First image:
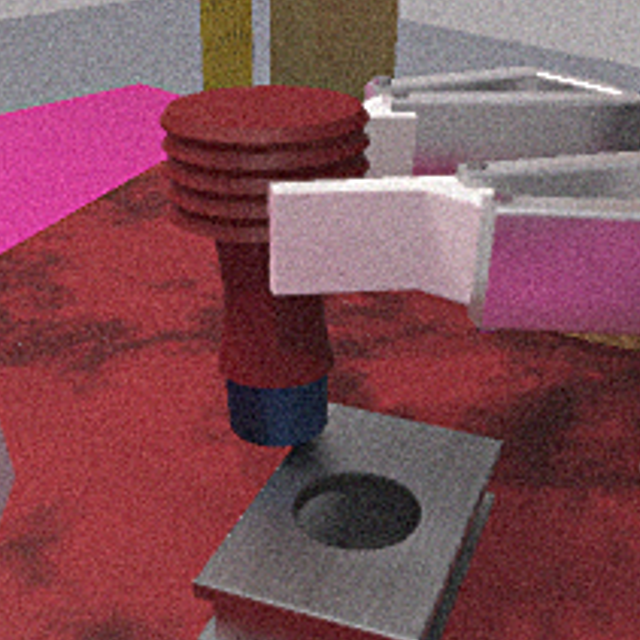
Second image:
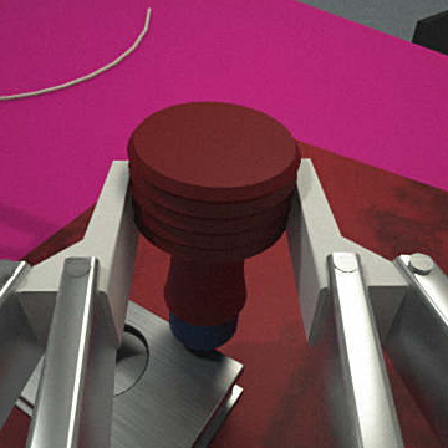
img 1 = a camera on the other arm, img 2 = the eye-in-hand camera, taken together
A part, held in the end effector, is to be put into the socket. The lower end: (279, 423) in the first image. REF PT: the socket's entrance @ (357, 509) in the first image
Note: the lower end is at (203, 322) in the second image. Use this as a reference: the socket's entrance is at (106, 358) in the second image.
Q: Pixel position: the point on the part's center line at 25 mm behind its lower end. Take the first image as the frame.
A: (274, 329)
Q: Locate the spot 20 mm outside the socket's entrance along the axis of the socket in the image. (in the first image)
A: (361, 434)
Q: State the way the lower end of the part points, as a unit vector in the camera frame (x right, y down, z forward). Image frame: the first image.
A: [0.00, 0.85, 0.52]
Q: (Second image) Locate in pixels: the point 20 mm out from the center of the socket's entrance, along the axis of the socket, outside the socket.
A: (95, 323)
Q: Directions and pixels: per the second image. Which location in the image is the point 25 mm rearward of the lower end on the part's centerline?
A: (206, 274)
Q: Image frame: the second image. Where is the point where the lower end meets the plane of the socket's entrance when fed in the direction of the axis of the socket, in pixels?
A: (203, 327)
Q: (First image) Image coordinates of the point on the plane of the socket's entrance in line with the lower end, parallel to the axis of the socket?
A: (279, 435)
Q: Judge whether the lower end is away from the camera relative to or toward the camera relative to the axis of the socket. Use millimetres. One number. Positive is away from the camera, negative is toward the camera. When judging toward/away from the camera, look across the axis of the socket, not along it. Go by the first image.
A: +29.3
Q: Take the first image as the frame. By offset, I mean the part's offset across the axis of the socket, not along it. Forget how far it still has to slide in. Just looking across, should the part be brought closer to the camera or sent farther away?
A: closer
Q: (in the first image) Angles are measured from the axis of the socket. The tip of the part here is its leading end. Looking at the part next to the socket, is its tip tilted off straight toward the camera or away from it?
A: Its tip is tilted off toward the camera.
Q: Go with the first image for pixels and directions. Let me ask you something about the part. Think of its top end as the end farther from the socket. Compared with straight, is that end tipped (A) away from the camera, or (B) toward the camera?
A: A
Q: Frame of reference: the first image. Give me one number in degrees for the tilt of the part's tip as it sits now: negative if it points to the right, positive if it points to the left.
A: -2°
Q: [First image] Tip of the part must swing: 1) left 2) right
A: 1
